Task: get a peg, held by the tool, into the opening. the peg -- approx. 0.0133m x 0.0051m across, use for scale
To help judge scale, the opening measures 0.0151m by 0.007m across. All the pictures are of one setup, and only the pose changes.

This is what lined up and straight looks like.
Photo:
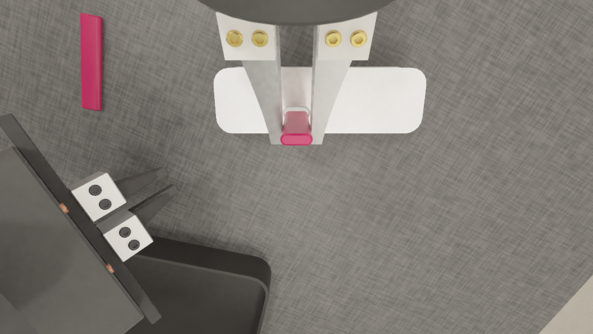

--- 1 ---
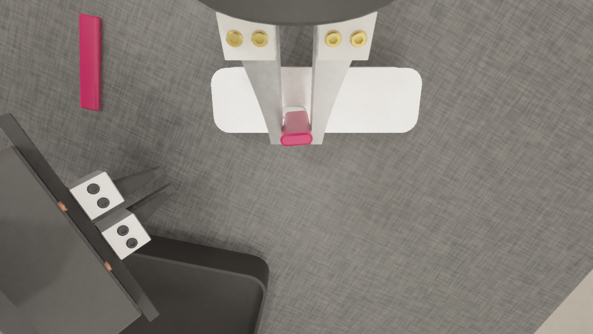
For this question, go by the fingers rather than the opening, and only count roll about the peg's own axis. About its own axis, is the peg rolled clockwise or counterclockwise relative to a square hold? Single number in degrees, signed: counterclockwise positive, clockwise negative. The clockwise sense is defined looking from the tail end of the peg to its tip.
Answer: 5
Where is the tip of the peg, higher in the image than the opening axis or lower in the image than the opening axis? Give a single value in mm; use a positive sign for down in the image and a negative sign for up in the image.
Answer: -0.1
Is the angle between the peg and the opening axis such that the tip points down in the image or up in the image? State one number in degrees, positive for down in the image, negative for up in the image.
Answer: 0
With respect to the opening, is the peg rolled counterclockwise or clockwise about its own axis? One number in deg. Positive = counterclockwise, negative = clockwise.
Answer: 5
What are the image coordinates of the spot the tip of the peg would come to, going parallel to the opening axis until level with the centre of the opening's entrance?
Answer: x=296, y=112
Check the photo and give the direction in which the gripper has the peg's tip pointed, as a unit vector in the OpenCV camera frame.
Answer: [0.00, -0.32, 0.95]
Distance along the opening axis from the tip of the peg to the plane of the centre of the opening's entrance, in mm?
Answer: Hard to tell when looking along the axis: about 1 to 22 mm. A look from the side would settle it.
